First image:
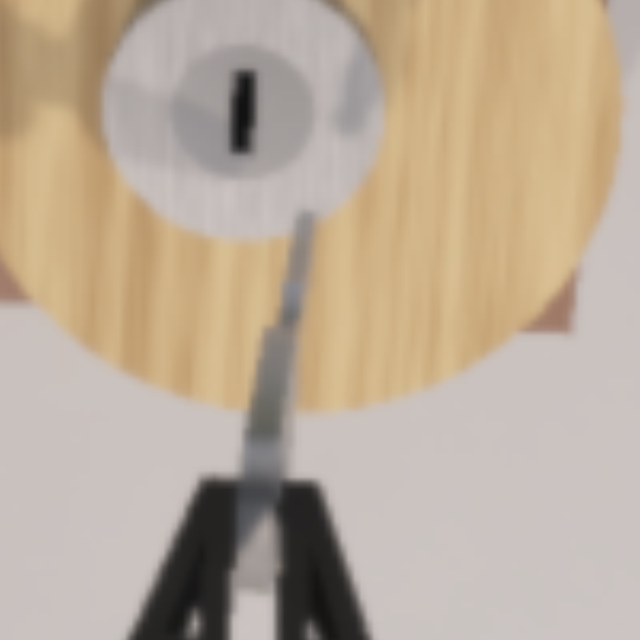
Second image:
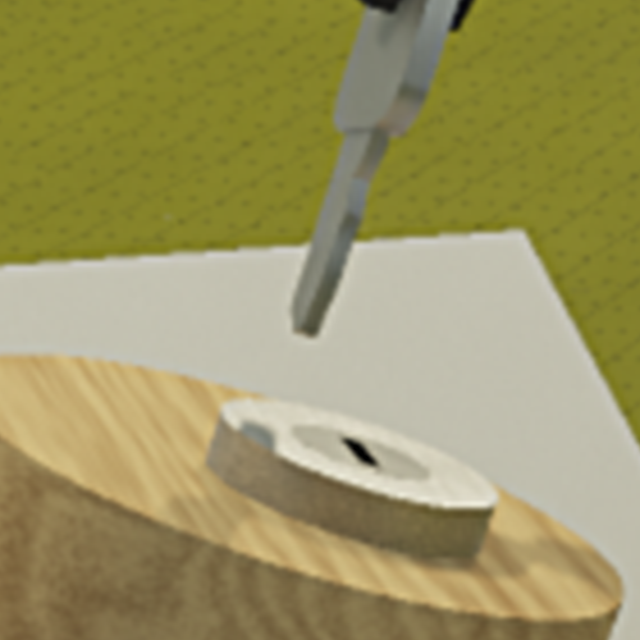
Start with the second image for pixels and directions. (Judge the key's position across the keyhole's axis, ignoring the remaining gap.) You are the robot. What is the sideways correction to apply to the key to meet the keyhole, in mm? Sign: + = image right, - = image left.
+8.8 mm
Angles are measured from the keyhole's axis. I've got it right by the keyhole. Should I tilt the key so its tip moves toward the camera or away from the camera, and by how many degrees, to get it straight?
Tip away from the camera, 18°
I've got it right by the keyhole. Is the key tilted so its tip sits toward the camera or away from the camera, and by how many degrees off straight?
Tip toward the camera, 18°
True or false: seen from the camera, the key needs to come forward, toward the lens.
True
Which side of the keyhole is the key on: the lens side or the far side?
the far side
